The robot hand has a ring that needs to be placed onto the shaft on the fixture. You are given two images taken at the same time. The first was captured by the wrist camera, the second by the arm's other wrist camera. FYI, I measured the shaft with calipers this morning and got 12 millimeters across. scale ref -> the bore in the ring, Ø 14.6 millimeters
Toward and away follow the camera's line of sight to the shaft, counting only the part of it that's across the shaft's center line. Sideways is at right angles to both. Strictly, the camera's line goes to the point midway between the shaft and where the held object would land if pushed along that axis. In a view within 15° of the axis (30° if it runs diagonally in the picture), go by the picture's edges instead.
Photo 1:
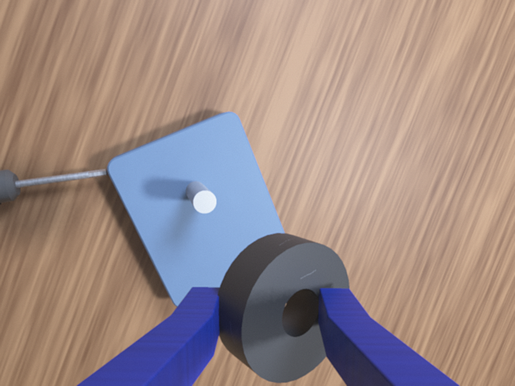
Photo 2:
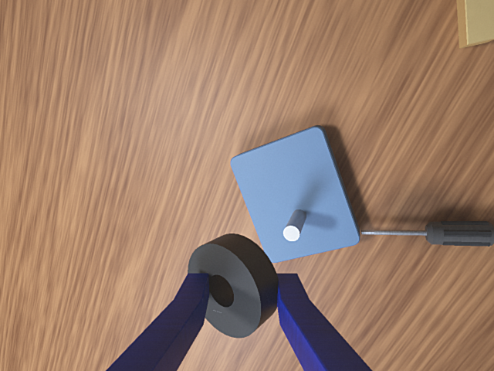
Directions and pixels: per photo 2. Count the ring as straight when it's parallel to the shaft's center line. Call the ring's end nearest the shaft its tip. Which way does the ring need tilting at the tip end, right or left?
Left
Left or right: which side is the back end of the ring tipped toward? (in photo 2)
Left
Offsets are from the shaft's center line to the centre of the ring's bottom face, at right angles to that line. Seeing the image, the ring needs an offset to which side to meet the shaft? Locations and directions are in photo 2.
The right
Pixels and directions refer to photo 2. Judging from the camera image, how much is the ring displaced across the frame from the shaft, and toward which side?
13 mm toward the left
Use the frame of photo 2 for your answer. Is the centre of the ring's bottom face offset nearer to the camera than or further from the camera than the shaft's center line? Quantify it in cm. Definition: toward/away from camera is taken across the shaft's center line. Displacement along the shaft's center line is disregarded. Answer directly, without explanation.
Nearer, 1.1 cm
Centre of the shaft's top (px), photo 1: x=204, y=202
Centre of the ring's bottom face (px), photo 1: x=271, y=297
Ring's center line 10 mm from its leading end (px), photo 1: x=292, y=308
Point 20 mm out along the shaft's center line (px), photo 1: x=211, y=209
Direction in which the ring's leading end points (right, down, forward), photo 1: [-0.60, -0.13, 0.79]
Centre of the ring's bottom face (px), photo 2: x=241, y=277
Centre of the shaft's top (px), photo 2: x=291, y=233
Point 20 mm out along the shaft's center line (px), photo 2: x=286, y=245
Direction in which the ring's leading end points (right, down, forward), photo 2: [0.62, -0.20, 0.76]
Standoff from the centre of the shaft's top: 9.2 cm
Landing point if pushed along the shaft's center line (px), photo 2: x=281, y=212
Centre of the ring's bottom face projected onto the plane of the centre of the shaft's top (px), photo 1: x=220, y=229
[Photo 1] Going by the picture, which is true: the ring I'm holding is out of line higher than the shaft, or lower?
lower
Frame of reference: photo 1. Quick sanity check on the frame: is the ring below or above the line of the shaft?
Below
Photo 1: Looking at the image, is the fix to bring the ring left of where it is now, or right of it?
The fix is to bring it left.
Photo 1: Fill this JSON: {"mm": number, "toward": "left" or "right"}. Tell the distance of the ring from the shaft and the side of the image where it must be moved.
{"mm": 8, "toward": "left"}
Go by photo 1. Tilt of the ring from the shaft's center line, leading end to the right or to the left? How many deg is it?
Left, 21°
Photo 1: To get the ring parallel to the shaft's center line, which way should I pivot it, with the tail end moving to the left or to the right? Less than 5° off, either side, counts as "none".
Left
